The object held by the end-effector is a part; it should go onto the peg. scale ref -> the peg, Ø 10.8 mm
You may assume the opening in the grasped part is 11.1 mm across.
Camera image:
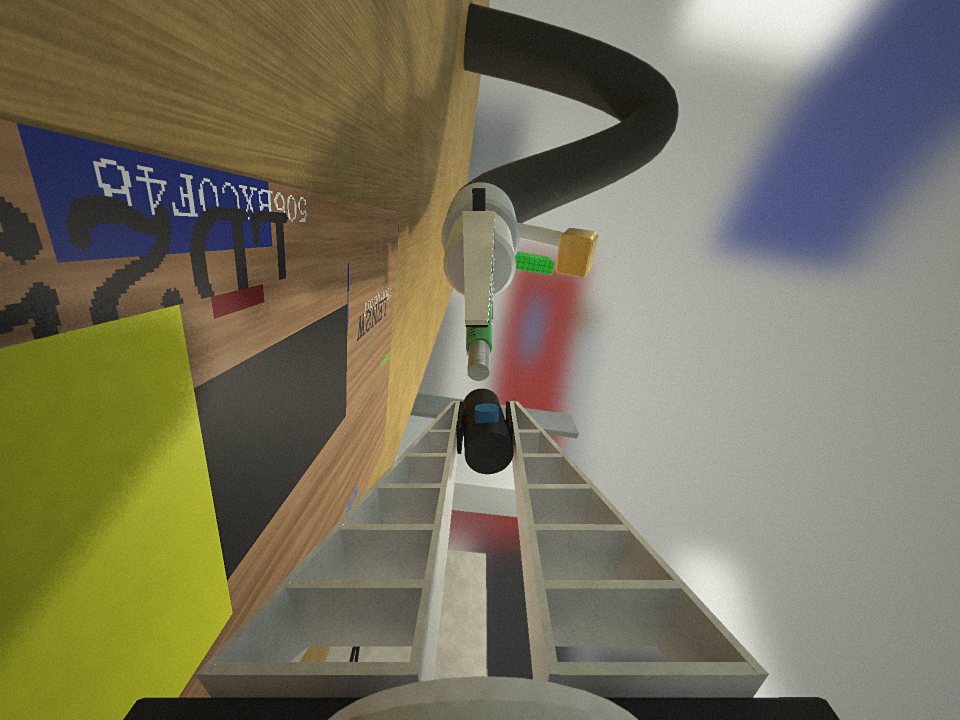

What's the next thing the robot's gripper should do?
Swing the part's rear end 5 degrees to the left and 19 degrees further from the camera, pivoting on its leading end. Shift the part 1.6 mm to the left and 1.8 mm nearer to the camera. Then push it straight on.
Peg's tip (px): [478, 372]
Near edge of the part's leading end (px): [481, 388]
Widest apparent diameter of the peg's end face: 22 px
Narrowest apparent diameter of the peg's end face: 17 px
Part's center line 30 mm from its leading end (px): [487, 443]
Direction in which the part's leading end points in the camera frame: [-0.09, -0.34, 0.94]
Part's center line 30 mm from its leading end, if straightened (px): [480, 463]
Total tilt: 19 degrees
